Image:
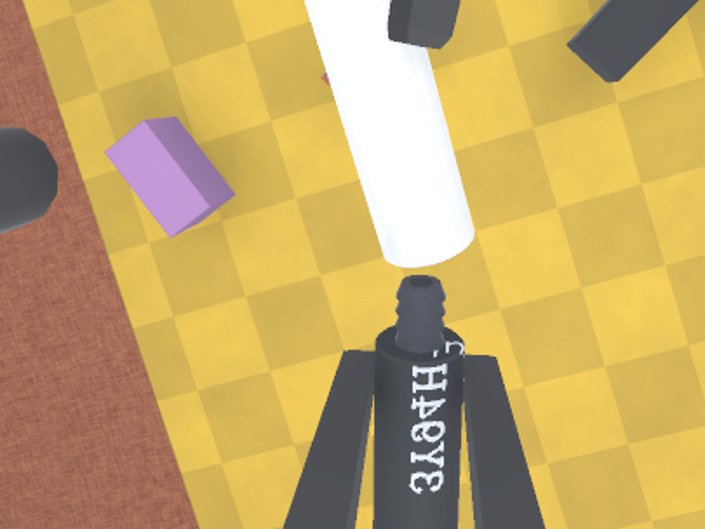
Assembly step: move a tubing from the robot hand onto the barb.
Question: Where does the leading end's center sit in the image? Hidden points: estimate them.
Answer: (429, 243)

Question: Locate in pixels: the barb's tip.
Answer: (421, 282)

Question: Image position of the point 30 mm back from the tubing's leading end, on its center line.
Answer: (378, 67)

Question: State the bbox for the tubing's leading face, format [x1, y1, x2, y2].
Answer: [383, 221, 474, 268]

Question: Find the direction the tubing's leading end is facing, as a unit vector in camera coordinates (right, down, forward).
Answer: [0.27, 0.92, 0.29]

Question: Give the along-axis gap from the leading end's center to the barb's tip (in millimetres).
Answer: 14 mm

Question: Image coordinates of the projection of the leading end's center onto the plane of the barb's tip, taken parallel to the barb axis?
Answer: (427, 325)

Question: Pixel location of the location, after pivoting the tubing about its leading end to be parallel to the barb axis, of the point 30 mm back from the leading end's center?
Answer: (433, 57)

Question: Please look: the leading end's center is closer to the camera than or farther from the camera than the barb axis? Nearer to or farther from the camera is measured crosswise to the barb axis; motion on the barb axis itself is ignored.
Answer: Closer

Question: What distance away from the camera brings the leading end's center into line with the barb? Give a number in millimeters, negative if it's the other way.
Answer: 18

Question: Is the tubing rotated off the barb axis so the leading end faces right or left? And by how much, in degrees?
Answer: Right, 16 degrees

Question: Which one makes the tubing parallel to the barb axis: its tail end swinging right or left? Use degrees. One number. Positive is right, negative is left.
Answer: 16

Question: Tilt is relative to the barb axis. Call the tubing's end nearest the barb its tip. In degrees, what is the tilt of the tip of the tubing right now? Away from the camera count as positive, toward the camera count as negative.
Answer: +8°

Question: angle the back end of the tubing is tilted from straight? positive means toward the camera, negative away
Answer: +8°
